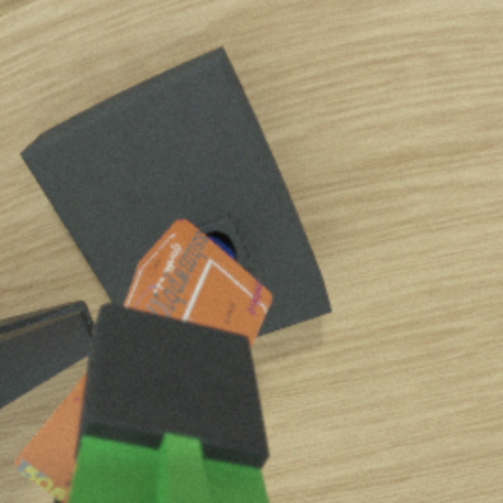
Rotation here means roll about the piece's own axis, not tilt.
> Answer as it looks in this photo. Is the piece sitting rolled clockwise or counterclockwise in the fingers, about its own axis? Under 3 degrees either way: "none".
clockwise

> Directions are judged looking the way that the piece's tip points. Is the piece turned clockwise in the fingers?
yes

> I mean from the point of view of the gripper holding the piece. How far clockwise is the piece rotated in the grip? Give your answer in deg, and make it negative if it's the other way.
21

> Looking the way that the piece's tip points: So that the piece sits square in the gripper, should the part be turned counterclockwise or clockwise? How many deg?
counterclockwise, 21 degrees
